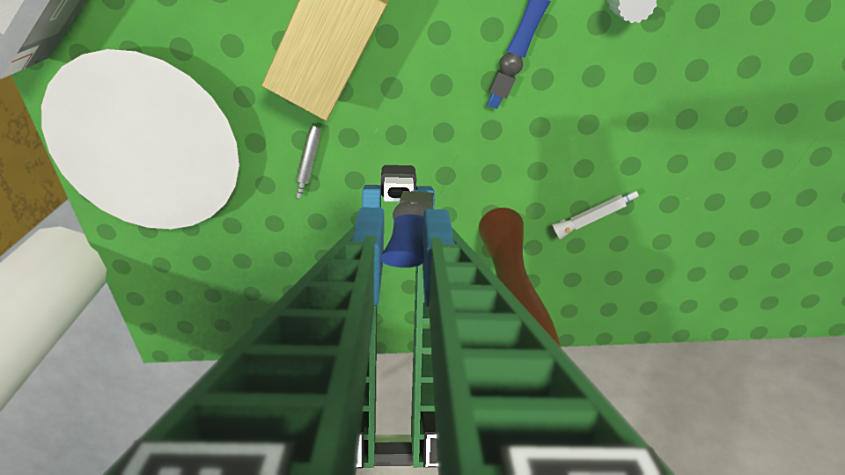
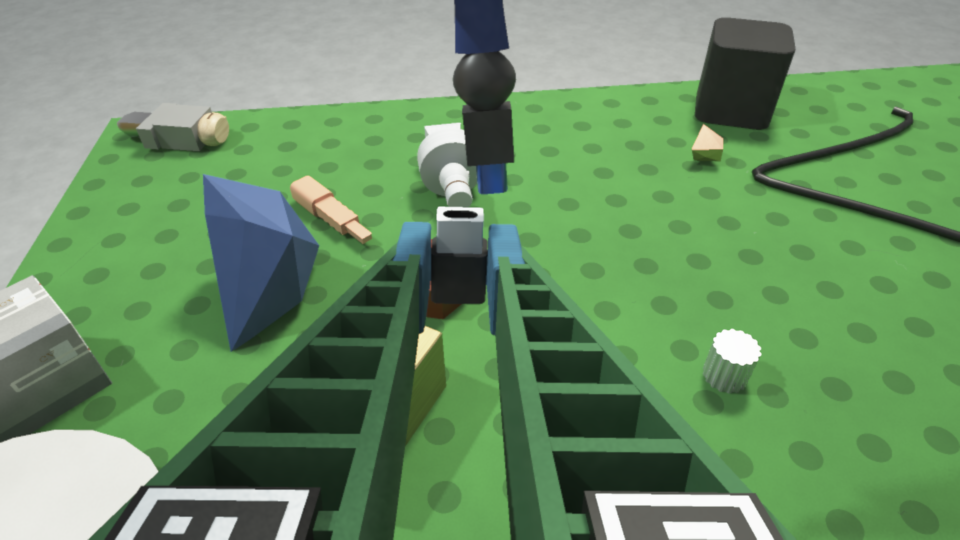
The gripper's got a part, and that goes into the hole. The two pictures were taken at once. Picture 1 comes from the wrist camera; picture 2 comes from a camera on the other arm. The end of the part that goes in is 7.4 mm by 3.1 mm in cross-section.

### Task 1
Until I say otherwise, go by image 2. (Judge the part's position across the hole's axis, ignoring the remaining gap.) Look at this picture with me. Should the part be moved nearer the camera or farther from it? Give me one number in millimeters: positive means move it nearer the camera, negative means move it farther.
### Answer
+1.7 mm

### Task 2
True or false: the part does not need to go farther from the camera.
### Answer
True

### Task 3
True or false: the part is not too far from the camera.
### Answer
False

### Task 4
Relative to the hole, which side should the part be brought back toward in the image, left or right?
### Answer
Left

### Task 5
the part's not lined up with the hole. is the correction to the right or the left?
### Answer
to the left

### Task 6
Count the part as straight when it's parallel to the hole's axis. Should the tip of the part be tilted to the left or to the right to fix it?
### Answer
The tip should be tilted to the left.

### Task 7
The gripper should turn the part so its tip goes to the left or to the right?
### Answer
So the tip goes to the left.

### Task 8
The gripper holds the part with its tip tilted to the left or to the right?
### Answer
The tip is tilted to the right.
